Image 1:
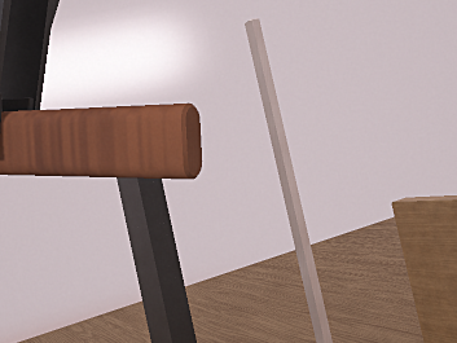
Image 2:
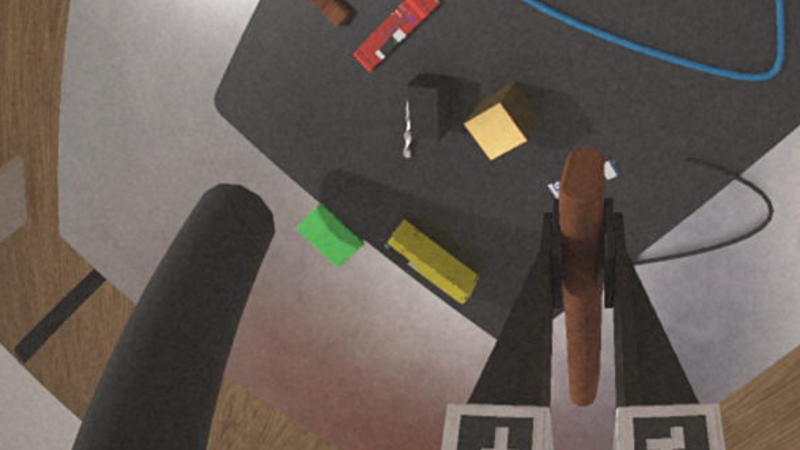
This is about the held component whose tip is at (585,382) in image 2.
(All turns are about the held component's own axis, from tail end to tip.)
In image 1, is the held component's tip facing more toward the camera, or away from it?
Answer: Toward
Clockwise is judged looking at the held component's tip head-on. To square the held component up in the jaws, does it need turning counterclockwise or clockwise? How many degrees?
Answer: 8.6 deg clockwise
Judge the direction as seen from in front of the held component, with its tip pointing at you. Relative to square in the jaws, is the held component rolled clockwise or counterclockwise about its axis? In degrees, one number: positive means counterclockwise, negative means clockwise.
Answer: +8.6
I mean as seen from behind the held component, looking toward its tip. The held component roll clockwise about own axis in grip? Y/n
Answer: Yes
